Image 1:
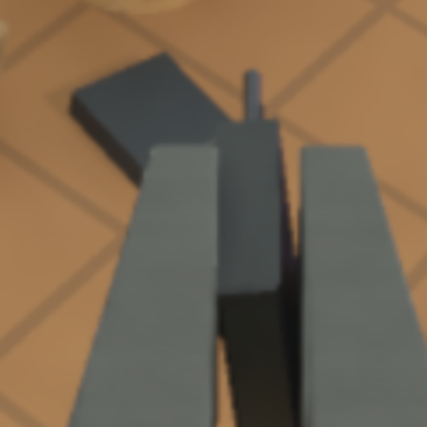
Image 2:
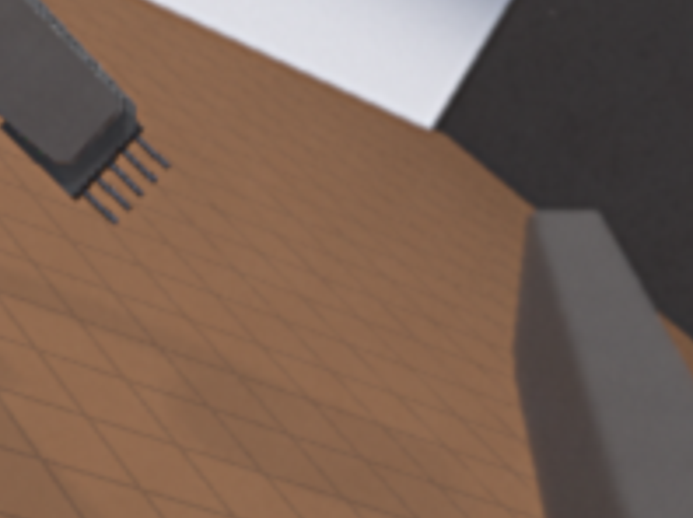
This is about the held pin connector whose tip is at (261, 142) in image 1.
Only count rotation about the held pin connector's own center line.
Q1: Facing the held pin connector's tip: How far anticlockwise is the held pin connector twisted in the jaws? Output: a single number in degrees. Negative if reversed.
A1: -6
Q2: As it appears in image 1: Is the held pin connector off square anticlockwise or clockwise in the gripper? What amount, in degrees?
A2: 6° anticlockwise
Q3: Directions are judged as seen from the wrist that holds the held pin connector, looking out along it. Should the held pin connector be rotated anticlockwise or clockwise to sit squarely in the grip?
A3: Clockwise
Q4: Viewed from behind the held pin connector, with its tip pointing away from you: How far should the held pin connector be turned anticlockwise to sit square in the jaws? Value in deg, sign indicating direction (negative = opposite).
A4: -6
